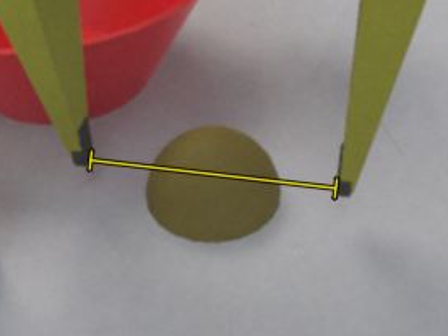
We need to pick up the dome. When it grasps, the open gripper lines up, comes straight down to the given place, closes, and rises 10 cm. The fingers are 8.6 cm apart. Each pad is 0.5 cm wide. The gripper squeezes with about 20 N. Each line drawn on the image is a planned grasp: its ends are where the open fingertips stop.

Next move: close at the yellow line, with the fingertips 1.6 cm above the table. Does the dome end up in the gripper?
No.
